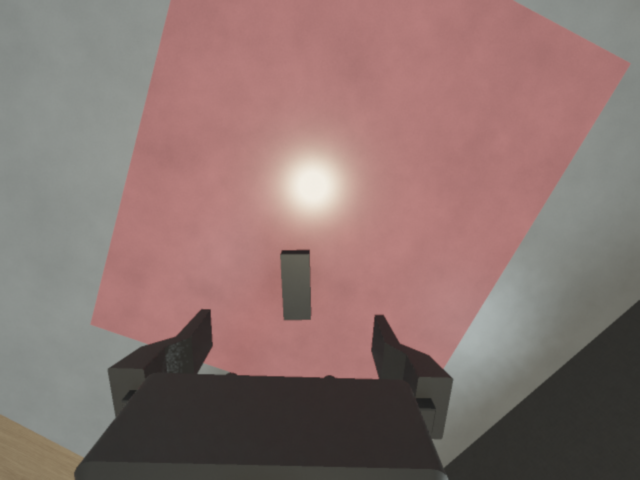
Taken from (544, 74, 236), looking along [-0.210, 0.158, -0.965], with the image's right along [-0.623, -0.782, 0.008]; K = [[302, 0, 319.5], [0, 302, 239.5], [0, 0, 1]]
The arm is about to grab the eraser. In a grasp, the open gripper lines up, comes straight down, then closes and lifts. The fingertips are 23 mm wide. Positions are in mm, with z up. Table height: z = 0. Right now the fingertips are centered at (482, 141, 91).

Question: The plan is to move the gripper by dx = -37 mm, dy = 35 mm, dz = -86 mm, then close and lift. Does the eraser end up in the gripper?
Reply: No

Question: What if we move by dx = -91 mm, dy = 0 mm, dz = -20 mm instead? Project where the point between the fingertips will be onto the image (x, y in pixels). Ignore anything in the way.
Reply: (382, 408)

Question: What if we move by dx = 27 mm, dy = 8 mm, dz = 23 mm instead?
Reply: (235, 327)
